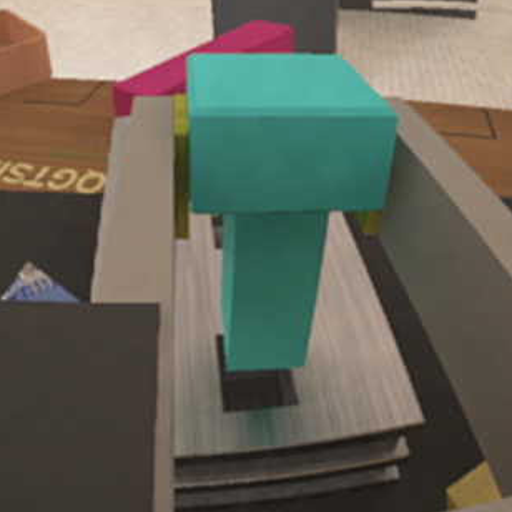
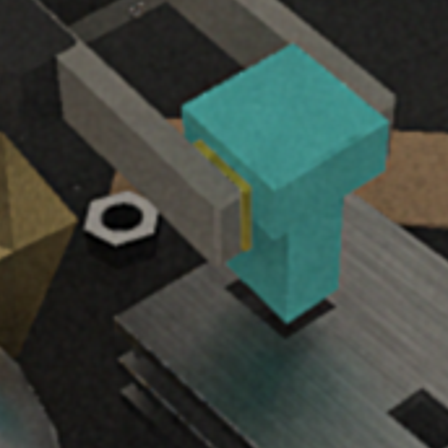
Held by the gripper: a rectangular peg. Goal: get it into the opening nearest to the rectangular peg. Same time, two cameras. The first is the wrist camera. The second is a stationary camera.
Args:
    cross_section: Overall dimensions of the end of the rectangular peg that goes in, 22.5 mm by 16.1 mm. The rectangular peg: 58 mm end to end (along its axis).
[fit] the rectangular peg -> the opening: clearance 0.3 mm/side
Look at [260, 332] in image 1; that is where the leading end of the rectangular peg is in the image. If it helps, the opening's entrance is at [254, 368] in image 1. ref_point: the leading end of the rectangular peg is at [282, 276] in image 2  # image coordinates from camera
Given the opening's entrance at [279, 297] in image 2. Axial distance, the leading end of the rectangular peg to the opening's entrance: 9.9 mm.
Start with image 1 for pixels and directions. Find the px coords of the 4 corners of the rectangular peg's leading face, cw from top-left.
[220, 300], [288, 298], [304, 366], [227, 370]

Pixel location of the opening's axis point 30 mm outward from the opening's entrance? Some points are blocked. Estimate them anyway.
[256, 275]

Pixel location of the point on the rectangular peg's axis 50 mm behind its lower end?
[278, 119]

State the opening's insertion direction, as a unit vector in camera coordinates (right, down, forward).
[0.09, 0.86, 0.51]

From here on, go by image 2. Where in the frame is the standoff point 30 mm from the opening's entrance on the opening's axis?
[279, 207]

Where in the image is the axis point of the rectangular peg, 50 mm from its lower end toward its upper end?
[284, 135]

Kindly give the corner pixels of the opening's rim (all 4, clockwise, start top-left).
[223, 287], [274, 256], [336, 306], [285, 339]

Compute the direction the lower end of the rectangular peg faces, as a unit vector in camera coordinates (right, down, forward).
[0.02, 0.70, 0.71]

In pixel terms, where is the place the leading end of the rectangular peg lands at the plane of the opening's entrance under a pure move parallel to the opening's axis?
[282, 305]

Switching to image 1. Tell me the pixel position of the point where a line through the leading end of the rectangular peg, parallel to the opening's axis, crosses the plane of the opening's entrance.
[259, 359]

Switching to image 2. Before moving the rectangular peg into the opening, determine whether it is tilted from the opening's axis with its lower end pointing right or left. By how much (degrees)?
Left, 1 degree

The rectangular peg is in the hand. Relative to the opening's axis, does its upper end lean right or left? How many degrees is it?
Right, 1 degree

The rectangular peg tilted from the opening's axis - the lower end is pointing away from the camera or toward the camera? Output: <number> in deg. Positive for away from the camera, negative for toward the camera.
7

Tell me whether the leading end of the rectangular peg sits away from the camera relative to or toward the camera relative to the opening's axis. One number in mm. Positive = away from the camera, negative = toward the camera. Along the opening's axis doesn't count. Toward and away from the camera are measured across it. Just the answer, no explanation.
-2.8

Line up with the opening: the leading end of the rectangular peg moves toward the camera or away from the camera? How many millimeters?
Away, 2.8 mm

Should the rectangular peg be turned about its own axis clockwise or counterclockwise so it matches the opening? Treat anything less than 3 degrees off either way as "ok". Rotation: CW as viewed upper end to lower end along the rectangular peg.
ok

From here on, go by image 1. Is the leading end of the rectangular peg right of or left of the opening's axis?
Right

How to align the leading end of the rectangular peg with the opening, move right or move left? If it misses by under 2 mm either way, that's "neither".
neither
